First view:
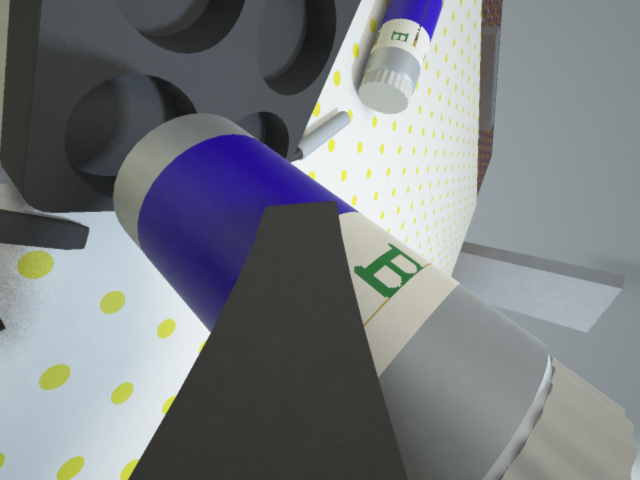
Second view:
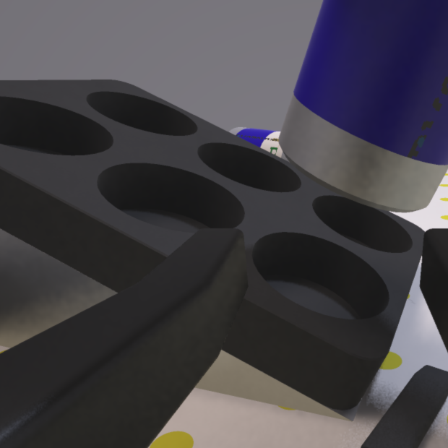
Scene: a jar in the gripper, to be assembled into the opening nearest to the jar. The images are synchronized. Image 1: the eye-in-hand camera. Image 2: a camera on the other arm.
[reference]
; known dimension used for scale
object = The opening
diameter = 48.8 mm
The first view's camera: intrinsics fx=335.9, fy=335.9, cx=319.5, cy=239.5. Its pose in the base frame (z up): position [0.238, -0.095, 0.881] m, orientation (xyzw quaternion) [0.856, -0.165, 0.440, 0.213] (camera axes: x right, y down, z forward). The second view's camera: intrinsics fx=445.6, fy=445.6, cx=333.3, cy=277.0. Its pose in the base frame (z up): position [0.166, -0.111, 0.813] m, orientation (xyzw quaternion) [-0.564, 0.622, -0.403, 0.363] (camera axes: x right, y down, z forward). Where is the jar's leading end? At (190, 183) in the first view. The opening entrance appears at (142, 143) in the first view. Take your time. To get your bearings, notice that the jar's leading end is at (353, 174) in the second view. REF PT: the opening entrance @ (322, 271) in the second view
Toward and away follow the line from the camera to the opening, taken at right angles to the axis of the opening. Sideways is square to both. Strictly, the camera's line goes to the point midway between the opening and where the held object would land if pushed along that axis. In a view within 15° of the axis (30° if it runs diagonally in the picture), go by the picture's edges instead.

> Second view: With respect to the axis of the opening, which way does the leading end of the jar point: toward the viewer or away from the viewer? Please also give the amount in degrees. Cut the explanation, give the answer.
away, 0.3°
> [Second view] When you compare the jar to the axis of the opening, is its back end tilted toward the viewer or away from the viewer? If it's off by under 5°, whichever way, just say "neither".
neither
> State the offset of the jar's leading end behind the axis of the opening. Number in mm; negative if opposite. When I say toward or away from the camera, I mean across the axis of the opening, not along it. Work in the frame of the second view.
-2.6
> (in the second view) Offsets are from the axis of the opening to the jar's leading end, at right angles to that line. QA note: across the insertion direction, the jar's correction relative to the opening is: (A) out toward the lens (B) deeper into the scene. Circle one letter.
B
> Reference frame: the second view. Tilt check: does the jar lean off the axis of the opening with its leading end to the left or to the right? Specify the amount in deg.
left, 0.3°
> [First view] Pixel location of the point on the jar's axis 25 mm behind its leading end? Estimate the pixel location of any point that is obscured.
(238, 227)
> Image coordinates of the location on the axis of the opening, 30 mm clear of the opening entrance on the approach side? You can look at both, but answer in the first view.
(187, 183)
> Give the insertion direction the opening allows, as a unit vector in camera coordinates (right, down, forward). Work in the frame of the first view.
[-0.72, -0.57, 0.41]
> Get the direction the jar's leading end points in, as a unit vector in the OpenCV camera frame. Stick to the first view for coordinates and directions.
[-0.71, -0.57, 0.41]
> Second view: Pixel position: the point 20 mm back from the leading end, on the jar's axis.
(381, 107)
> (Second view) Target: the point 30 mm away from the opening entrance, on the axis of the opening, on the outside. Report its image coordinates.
(357, 191)
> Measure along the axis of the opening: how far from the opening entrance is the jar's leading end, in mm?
35.2 mm
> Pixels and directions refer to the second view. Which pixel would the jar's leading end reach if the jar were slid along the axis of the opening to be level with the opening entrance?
(312, 270)
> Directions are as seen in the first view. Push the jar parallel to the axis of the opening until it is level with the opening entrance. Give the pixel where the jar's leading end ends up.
(135, 134)
